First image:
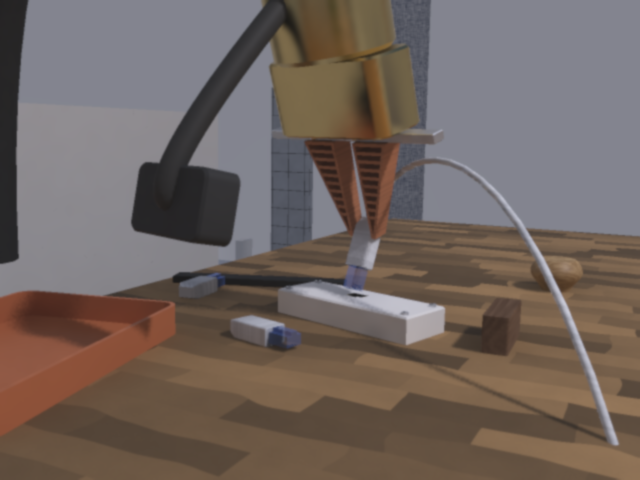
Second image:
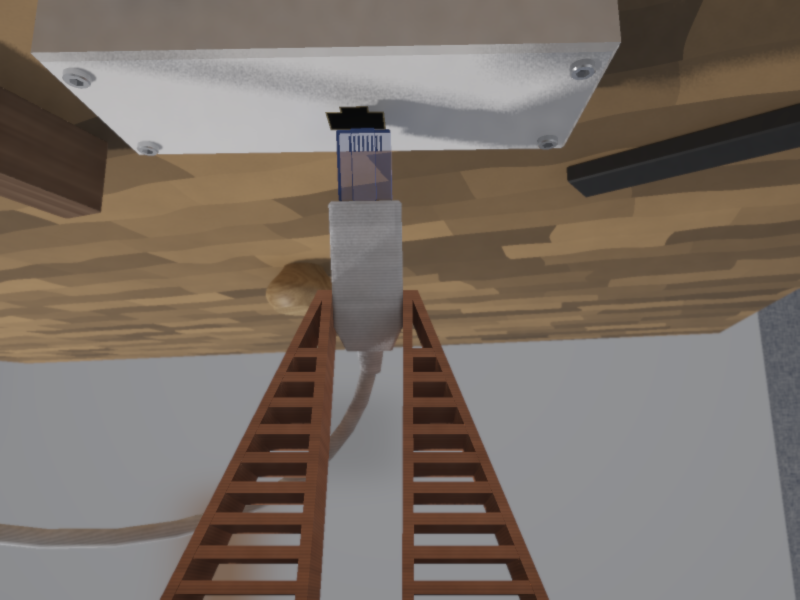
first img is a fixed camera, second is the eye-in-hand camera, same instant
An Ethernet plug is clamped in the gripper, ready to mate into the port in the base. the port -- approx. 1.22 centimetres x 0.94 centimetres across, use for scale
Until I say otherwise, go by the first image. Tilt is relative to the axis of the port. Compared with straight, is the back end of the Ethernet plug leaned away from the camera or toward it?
Away from the camera

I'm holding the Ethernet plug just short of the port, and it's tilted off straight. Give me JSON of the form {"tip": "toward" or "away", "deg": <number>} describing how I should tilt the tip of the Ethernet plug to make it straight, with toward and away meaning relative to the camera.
{"tip": "away", "deg": 17}

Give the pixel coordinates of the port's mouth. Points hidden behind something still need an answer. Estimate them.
[357, 295]

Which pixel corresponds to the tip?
[352, 289]

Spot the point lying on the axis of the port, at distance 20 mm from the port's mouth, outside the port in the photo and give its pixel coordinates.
[358, 265]

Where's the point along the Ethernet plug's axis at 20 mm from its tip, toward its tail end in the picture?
[360, 260]

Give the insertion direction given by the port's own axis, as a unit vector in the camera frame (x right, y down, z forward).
[-0.02, 0.99, 0.15]

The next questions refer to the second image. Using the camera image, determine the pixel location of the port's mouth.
[356, 121]

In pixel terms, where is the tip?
[364, 131]

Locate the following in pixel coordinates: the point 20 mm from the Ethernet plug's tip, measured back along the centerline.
[366, 223]

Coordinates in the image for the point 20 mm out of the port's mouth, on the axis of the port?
[355, 205]

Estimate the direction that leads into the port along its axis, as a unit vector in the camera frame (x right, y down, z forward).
[-0.01, -0.98, 0.20]

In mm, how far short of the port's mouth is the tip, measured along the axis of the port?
4.1 mm

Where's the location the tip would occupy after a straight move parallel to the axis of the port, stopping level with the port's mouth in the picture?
[364, 114]

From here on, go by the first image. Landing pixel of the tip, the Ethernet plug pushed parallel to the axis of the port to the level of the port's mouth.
[352, 295]

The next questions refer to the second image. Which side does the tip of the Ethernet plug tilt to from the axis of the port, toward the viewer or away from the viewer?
Toward

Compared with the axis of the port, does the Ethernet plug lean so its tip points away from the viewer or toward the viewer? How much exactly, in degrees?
21° toward
